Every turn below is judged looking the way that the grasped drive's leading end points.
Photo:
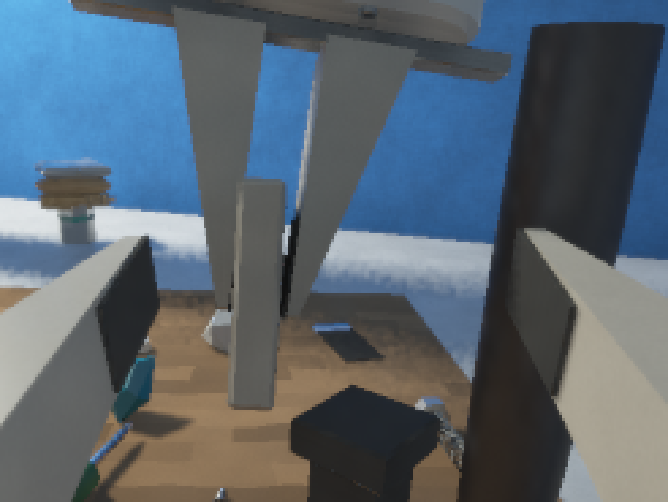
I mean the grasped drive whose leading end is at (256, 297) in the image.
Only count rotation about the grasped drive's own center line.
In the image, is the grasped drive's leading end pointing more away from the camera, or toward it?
Toward

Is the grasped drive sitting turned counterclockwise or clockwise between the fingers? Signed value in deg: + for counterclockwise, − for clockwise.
-5

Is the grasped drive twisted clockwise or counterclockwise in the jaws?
Clockwise
